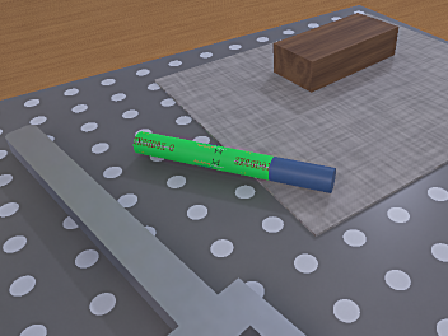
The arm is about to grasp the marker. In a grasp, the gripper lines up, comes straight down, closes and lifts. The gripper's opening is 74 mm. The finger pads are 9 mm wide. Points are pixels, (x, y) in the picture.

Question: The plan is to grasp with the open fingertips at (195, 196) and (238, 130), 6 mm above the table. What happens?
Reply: It's held firmly, and lifts cleanly.
